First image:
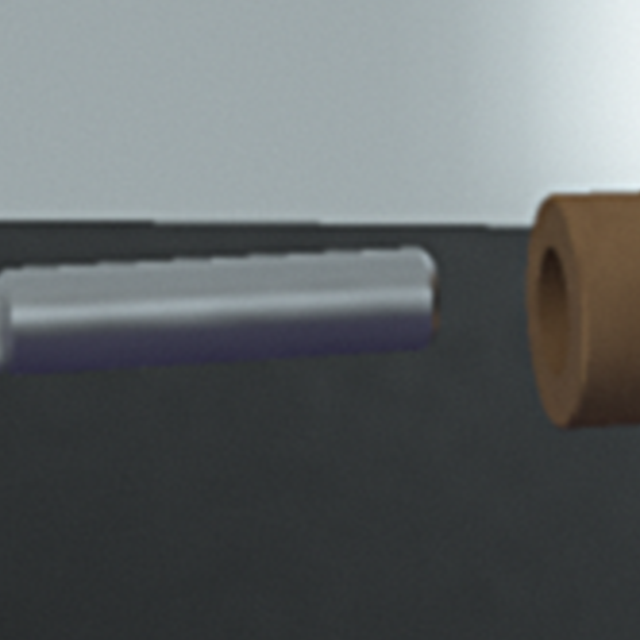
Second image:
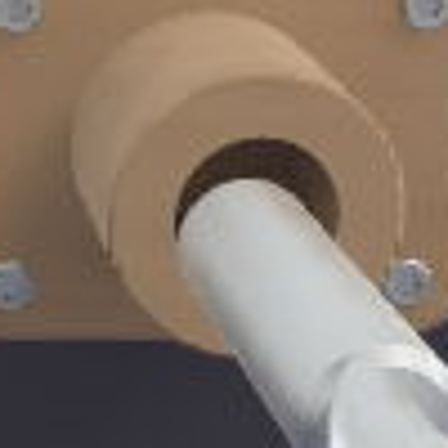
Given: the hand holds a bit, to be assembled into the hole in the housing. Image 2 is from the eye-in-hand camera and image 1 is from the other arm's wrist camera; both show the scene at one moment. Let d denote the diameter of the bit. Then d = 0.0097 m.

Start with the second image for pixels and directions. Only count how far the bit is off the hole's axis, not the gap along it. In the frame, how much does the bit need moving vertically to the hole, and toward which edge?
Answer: 1.3 mm, toward the bottom edge

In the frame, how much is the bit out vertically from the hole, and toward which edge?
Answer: 1.3 mm, toward the top edge

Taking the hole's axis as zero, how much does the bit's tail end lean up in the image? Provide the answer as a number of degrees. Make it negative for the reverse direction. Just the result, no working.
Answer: 0

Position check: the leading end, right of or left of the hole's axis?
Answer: Left

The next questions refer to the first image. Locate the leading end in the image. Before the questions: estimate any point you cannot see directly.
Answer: (430, 298)

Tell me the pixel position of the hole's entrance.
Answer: (553, 312)

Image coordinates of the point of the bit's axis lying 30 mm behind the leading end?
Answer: (114, 316)

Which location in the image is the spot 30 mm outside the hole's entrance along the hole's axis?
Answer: (240, 328)

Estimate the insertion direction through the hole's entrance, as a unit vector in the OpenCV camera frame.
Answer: [0.96, -0.07, 0.28]

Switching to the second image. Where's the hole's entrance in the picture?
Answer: (257, 218)

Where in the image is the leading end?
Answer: (242, 241)

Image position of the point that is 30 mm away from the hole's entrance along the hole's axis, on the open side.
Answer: (341, 335)

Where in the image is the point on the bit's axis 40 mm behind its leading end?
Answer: (384, 429)

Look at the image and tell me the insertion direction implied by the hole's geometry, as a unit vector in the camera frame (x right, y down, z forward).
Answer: [-0.02, -0.32, 0.95]

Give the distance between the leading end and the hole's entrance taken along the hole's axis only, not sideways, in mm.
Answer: 11.4 mm

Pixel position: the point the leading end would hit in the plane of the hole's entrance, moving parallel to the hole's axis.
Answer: (216, 202)

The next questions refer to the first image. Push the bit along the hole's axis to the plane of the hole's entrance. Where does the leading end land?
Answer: (545, 293)

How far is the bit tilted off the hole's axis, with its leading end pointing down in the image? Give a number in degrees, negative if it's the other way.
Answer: 0
